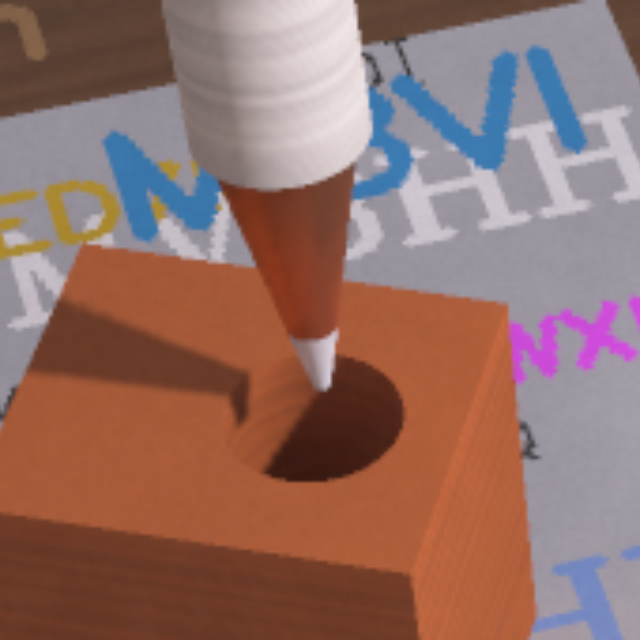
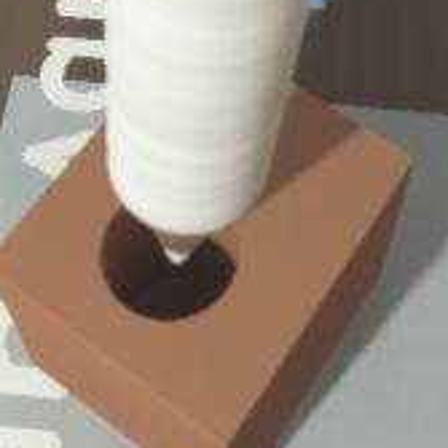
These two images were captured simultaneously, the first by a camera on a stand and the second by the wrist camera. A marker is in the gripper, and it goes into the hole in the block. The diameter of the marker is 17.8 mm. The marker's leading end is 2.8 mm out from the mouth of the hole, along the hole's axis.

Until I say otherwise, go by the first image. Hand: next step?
Swing the marker's rear end 5° nearer to the camera, pivoting on its lower end. Move the marker 1.4 mm to the left and 1.6 mm nearer to the camera. Then push it straight in.
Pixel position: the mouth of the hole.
[312, 417]
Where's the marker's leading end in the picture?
[321, 384]
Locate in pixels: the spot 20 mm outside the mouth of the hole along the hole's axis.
[290, 267]
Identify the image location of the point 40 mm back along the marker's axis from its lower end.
[266, 48]
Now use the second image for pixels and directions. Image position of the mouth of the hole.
[169, 251]
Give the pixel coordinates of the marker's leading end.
[177, 256]
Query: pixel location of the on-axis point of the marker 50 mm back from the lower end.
[199, 69]
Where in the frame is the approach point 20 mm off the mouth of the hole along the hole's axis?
[161, 189]
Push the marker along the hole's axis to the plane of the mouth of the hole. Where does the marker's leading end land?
[178, 263]
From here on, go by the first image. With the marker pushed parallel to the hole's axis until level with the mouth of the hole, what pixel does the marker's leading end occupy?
[324, 404]
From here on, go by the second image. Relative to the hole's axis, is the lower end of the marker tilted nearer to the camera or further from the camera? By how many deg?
further, 1°
